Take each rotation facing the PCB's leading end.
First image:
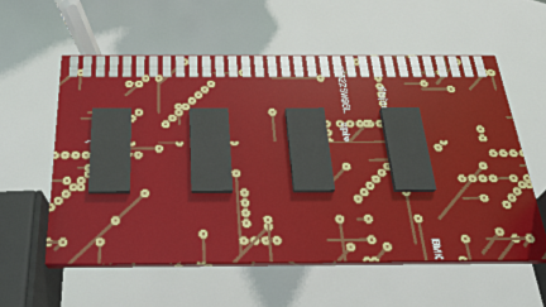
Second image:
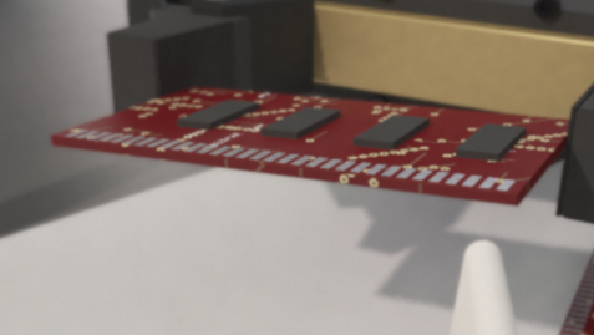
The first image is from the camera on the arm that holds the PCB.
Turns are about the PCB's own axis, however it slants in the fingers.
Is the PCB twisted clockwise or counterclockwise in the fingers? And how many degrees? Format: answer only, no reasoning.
counterclockwise, 5°
